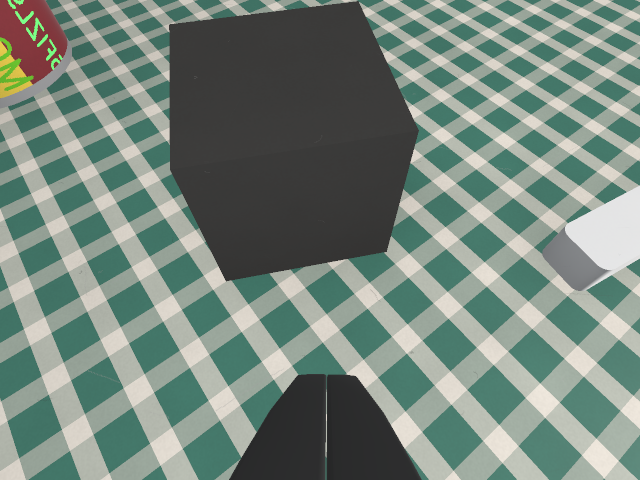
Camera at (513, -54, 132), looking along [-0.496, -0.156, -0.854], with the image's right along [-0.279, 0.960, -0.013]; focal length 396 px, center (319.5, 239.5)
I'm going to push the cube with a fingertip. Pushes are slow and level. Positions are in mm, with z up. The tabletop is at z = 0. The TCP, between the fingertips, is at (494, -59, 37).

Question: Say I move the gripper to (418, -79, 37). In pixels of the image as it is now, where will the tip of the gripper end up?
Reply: (331, 136)

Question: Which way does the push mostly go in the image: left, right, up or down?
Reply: up

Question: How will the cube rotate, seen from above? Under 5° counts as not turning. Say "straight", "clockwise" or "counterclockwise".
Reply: counterclockwise

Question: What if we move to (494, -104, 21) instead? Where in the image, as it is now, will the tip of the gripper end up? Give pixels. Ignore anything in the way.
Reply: (173, 348)

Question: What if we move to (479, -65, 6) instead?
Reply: (321, 349)

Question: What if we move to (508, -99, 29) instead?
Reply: (154, 399)
